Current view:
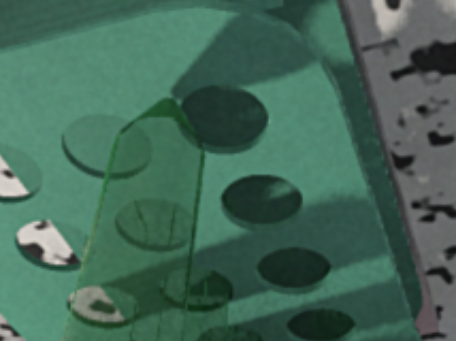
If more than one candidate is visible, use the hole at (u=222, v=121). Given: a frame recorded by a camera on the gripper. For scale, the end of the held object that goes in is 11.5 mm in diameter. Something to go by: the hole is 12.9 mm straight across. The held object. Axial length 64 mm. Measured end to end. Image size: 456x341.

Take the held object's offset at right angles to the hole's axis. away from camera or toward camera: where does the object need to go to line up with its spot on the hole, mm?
away from camera, 2.8 mm

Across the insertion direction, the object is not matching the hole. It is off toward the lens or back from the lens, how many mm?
Toward the lens, 2.8 mm.

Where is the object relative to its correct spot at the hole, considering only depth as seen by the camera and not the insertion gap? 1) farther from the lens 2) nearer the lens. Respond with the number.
2

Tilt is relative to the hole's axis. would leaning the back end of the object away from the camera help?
yes

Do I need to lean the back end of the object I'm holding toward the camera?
No.

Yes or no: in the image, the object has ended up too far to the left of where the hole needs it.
Yes

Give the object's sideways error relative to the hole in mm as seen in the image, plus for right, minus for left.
-7.6 mm

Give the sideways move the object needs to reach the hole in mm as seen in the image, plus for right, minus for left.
+7.6 mm
